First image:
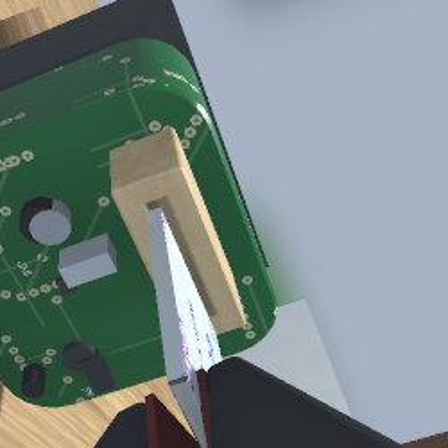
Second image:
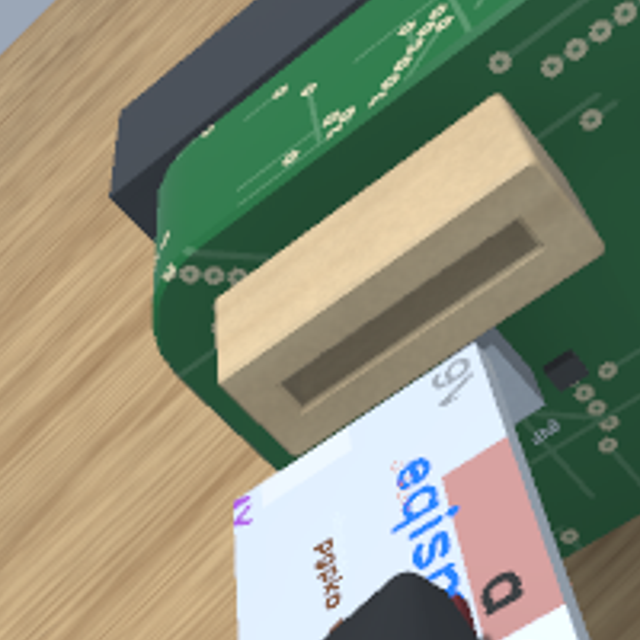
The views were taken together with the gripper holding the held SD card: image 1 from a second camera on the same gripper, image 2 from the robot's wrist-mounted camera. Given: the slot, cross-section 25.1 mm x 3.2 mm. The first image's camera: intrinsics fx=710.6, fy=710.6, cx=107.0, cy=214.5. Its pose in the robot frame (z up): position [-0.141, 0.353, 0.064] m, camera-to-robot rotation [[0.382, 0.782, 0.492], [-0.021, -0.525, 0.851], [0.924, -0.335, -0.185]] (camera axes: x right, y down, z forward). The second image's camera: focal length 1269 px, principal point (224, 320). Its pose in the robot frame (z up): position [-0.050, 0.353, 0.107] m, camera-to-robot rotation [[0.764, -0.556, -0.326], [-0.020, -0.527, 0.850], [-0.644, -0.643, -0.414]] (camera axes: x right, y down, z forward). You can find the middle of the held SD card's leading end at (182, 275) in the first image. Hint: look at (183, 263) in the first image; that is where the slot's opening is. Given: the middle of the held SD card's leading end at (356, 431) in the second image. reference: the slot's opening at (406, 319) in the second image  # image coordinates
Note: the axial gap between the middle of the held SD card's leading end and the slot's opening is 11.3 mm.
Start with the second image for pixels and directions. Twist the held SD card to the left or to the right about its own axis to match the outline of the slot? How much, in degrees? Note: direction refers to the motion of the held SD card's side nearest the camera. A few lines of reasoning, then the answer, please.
Across its leading end, its midline runs from (241, 508) to (482, 349)
Matched to the slot, that would run from (241, 508) to (482, 349)
So it's rolled about 0°
Final answer: 0°
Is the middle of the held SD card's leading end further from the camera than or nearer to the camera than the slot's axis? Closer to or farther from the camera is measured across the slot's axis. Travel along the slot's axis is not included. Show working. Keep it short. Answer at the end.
The second image: leading end at (356, 431), slot at (406, 319)
The first image: leading end at (182, 275), slot at (183, 263)
Let g be the gap along the axis, d the offset away from the second image's camera, and s the offset to the right in the second image
s ≈ -6.0 mm
In the second image it looks 7.6 mm out along the axis: 0.54 g + 0.84 d + 0.04 s = 7.6
In the first image it looks 1.6 mm out along the axis: 0.59 g - 0.21 d + 0.78 s = 1.6
Solving: g = 11.4 mm, d = 2.0 mm
Final answer: Further
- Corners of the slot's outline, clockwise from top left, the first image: (146, 205), (165, 198), (216, 316), (198, 322)
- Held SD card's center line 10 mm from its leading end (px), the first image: (191, 321)
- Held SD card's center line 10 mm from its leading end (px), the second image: (371, 514)
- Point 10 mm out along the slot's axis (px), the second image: (424, 386)
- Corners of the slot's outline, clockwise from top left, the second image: (281, 386), (518, 222), (539, 248), (303, 408)
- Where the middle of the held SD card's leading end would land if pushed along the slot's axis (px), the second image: (342, 354)
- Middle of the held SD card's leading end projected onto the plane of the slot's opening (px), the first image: (174, 231)
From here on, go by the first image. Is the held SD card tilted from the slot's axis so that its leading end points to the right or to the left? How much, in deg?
0°
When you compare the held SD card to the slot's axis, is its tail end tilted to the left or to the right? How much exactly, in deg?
0°
